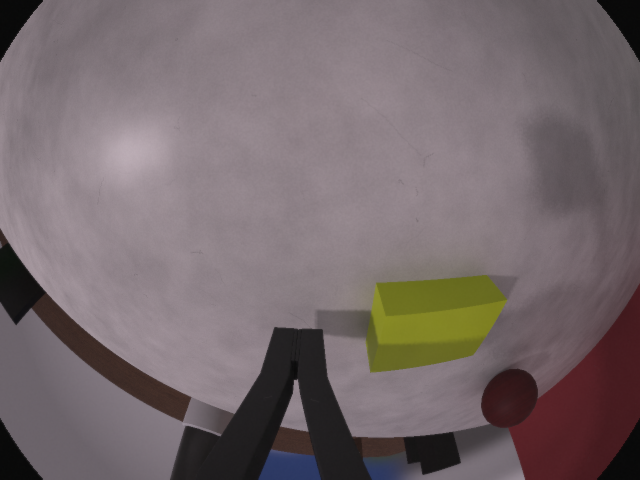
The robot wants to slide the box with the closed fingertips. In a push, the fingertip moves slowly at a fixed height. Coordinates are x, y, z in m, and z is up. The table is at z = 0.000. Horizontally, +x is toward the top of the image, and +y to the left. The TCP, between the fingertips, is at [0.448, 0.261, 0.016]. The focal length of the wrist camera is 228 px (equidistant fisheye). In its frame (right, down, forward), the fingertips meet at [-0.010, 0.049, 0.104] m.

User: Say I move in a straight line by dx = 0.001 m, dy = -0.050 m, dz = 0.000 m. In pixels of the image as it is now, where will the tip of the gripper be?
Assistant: [399, 336]

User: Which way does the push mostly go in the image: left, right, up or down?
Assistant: right

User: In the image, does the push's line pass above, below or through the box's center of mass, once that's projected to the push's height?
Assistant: Through it

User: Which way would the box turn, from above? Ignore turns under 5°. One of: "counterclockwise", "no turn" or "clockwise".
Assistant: no turn

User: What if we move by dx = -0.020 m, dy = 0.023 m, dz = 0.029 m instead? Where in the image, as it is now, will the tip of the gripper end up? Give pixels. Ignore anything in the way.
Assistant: [251, 404]

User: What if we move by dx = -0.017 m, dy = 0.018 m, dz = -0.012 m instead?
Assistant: [272, 340]

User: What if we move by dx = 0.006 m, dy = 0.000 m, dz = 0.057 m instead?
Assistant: [286, 454]
